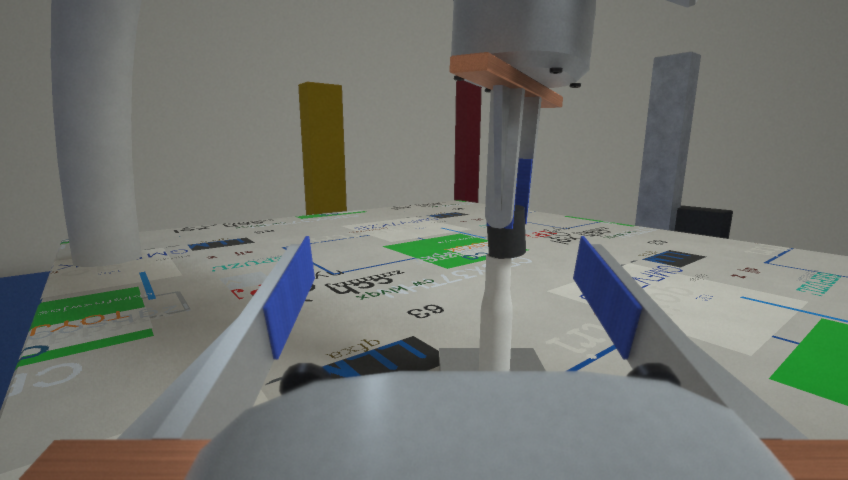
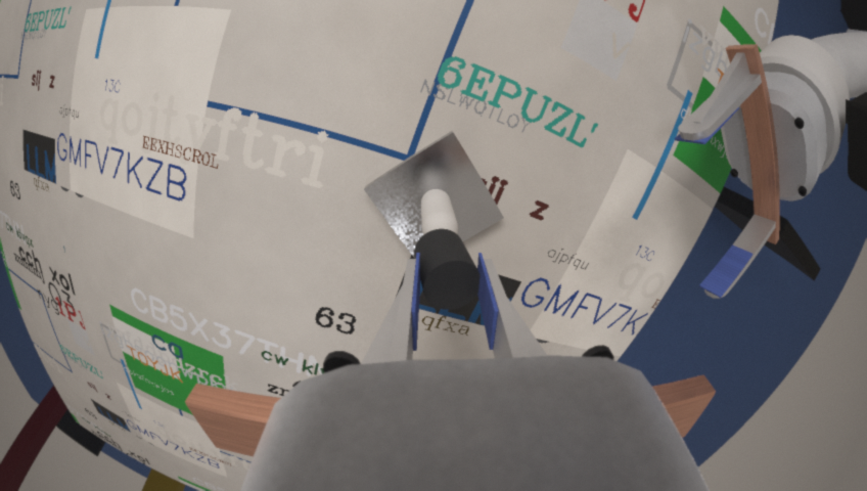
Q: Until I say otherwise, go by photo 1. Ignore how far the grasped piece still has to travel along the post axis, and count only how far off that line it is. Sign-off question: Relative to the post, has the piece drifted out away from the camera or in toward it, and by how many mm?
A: Out away from the camera, 1.0 mm
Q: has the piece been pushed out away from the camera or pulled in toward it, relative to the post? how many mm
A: pushed out away from the camera, 1.0 mm
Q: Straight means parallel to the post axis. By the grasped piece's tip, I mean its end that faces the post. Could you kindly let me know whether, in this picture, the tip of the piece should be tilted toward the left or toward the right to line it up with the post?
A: The tip should be tilted toward the left.
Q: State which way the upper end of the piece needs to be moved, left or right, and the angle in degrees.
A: Right, 5.7 degrees
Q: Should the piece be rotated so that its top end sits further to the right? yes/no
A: yes
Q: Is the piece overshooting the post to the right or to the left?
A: right
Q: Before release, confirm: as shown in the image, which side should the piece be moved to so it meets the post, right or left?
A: Left
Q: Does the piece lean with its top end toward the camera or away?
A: toward
